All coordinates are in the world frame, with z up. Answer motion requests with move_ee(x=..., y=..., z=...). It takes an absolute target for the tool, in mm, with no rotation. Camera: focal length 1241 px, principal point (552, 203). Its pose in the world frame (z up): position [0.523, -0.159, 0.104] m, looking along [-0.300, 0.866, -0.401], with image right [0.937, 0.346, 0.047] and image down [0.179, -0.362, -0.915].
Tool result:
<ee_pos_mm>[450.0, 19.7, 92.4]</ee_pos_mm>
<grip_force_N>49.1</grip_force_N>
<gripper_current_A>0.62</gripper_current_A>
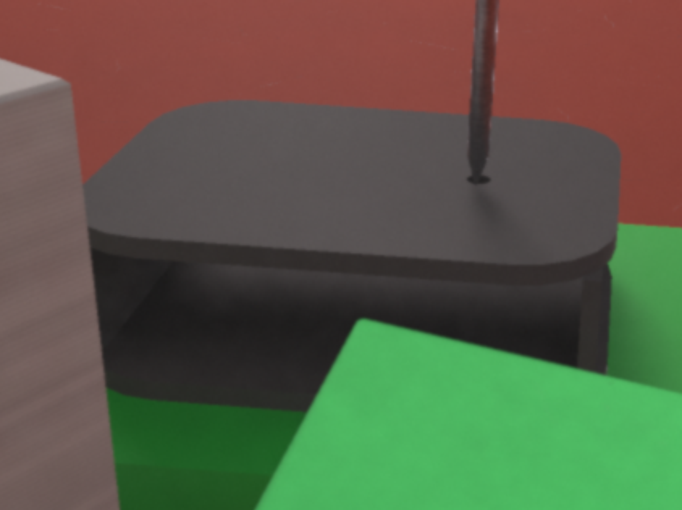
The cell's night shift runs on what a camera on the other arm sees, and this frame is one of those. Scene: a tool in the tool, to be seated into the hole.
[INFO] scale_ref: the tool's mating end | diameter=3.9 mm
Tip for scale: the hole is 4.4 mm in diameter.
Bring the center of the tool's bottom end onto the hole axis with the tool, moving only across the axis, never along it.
move_ee(x=449.4, y=22.4, z=92.4)
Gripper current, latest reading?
0.62 A
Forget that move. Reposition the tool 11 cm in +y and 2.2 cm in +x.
move_ee(x=472.0, y=129.7, z=92.4)
